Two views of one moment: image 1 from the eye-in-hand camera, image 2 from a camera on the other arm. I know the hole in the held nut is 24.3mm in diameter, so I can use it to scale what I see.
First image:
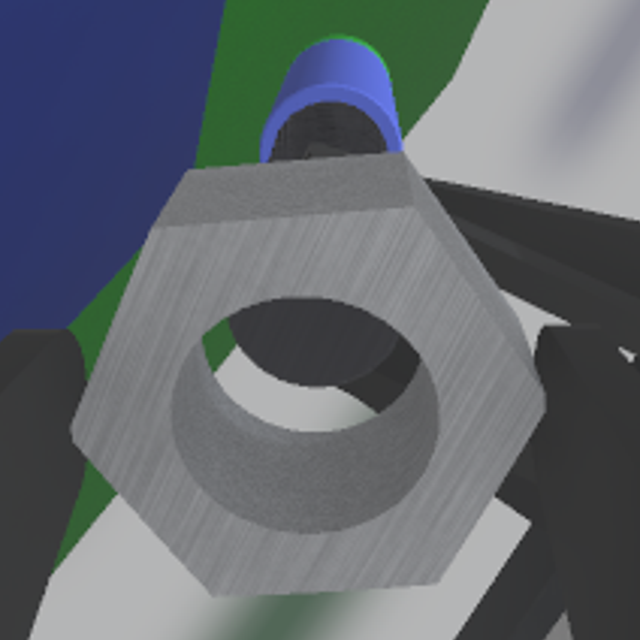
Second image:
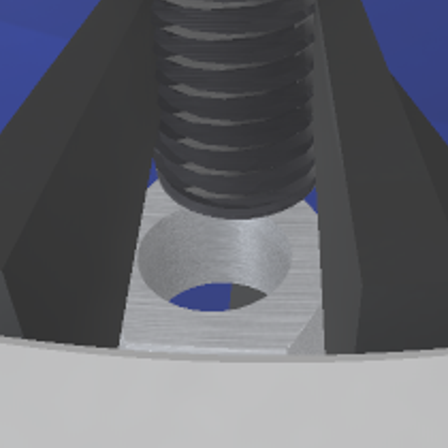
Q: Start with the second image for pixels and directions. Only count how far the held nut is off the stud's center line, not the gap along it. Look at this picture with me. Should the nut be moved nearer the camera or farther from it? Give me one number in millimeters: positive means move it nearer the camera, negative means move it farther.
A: +1.9 mm
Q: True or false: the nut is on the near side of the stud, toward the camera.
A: False
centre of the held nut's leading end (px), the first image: (313, 333)
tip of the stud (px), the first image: (315, 308)
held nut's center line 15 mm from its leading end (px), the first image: (306, 395)
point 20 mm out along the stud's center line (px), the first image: (308, 375)
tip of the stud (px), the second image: (239, 167)
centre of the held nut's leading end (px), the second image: (214, 253)
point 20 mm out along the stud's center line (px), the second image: (242, 264)
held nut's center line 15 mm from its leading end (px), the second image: (219, 313)
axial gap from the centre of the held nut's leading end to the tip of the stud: 19.3 mm
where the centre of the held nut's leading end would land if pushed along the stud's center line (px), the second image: (207, 160)
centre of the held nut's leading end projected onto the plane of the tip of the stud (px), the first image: (319, 273)
